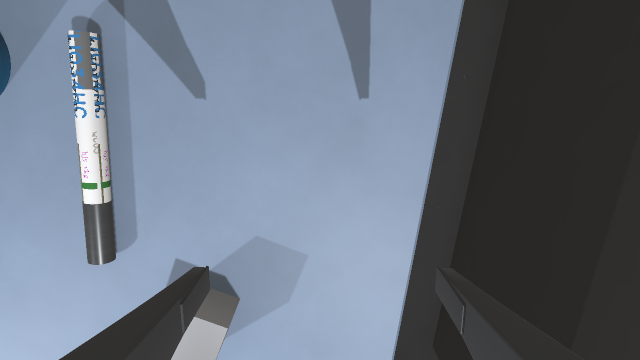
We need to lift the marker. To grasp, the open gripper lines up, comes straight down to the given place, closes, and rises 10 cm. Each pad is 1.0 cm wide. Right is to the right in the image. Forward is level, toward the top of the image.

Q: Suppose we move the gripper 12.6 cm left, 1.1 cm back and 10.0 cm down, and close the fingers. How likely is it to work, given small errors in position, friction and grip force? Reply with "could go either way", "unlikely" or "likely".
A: likely

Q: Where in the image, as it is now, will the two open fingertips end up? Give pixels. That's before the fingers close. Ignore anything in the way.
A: (61, 220) and (190, 220)

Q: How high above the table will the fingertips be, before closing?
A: 0.8 cm
